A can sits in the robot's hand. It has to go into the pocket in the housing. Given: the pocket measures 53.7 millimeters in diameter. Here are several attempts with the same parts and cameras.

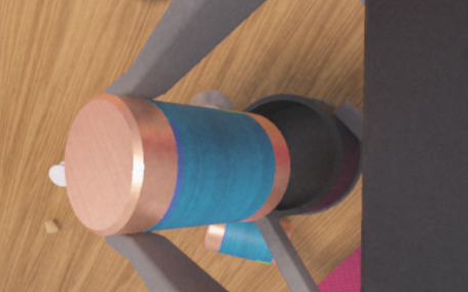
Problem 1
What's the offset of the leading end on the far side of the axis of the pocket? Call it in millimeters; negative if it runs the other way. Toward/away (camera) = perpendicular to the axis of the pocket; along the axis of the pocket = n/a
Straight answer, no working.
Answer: 2.5

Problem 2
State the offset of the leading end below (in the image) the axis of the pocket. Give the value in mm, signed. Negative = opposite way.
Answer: 6.1
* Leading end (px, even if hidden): (243, 167)

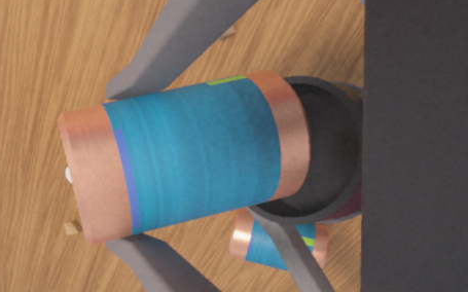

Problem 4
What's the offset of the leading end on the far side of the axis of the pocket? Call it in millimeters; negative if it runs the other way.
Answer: -1.9

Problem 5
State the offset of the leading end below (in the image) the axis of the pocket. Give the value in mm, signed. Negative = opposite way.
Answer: -6.4
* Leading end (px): (275, 133)
